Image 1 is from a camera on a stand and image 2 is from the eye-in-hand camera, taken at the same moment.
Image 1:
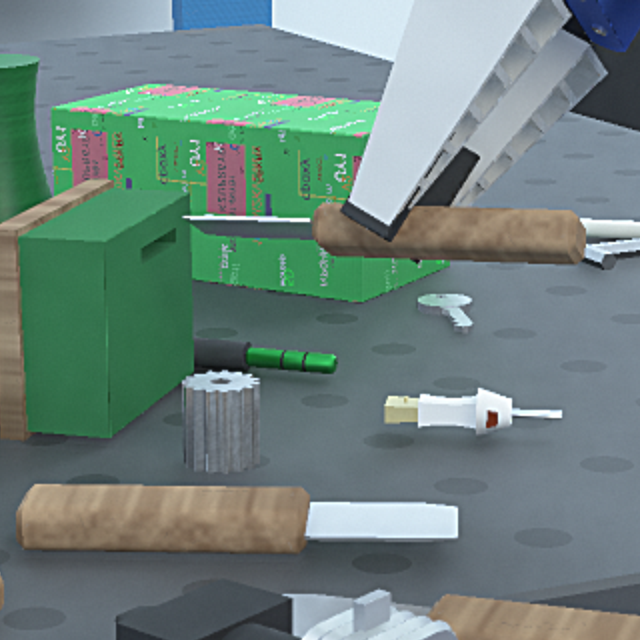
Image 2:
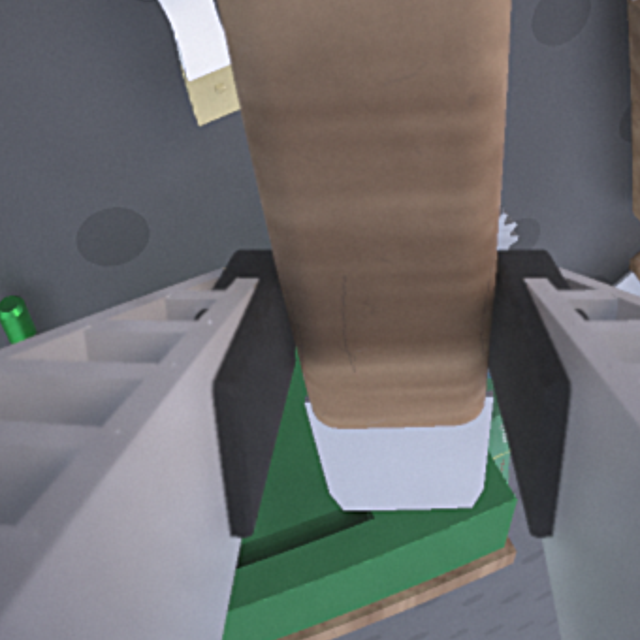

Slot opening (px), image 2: (301, 534)

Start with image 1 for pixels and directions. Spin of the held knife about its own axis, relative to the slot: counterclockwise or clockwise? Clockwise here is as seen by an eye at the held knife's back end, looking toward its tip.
Clockwise
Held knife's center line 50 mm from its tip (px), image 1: (362, 231)
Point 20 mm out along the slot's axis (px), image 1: (221, 249)

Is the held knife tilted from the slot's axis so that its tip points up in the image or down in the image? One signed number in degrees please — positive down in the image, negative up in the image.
1

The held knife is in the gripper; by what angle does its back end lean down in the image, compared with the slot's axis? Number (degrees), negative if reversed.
-1
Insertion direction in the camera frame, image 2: [0.02, 0.69, 0.72]
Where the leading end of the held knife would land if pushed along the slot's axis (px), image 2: (407, 546)
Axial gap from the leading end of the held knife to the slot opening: 18 mm
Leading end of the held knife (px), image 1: (194, 225)
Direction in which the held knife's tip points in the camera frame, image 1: [-0.95, -0.07, 0.31]
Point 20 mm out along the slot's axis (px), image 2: (289, 490)

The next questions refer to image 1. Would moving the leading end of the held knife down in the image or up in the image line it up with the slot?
Down
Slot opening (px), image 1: (159, 245)
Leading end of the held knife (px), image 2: (407, 508)

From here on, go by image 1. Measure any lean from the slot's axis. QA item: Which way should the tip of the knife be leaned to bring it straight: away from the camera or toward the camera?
The tip should be leaned 2° away from the camera.

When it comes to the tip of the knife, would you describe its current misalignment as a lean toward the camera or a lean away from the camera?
Toward
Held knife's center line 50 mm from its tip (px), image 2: (394, 346)

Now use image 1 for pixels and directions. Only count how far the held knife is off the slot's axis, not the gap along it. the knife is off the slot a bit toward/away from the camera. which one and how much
toward, 21 mm

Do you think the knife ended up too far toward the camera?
Yes
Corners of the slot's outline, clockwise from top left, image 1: (140, 248), (176, 227), (176, 243), (141, 265)
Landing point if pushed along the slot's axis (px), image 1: (135, 222)
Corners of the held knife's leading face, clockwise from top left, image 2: (347, 507), (469, 504), (469, 507), (346, 510)
